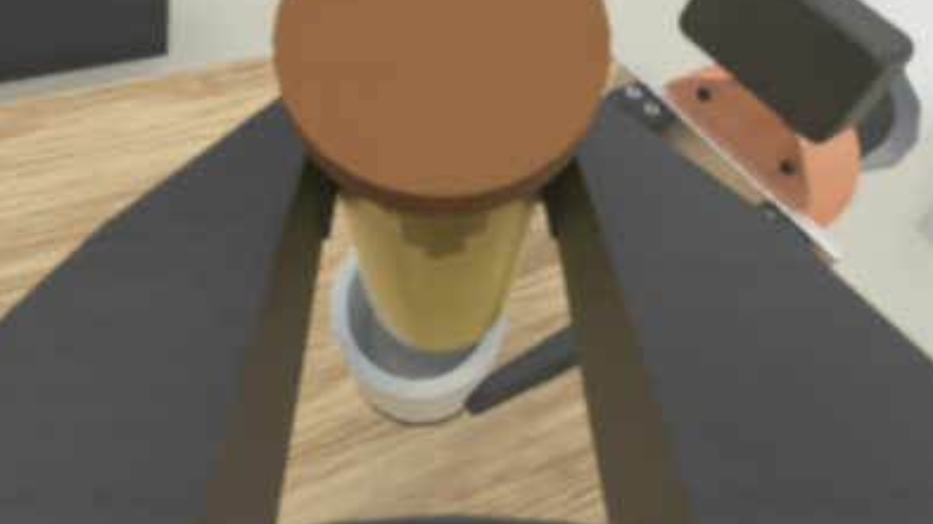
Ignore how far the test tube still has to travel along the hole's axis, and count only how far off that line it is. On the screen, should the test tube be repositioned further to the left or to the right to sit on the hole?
It should be repositioned further to the left.

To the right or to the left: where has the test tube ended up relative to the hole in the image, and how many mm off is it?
To the right, 4.1 mm

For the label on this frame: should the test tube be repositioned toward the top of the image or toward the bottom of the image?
Top
